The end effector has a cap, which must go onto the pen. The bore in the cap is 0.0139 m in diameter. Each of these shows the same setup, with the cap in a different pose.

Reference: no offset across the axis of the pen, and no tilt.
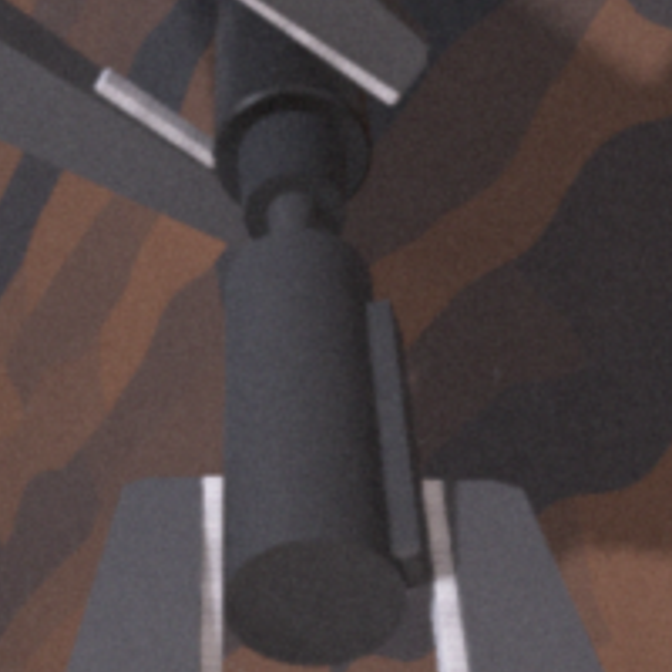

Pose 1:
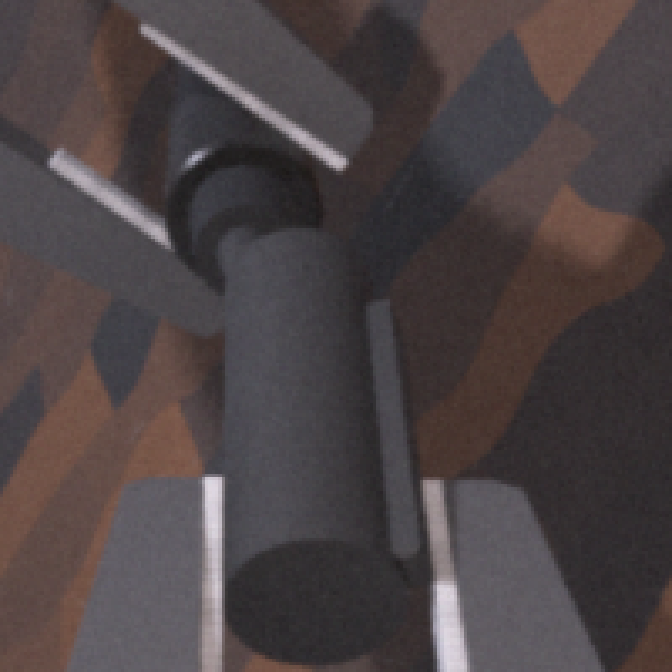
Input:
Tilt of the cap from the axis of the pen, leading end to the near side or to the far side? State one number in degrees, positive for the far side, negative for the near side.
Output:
-14.1
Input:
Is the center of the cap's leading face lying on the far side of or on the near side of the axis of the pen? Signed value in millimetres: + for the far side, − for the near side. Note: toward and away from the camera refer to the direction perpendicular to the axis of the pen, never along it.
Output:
0
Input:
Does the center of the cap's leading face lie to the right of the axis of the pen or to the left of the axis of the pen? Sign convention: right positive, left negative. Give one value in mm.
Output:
6
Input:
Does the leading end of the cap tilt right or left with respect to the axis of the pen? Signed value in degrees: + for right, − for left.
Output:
2.6
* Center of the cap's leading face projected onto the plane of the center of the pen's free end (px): (297,275)
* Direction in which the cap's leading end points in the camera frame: [0.00, -0.59, 0.81]
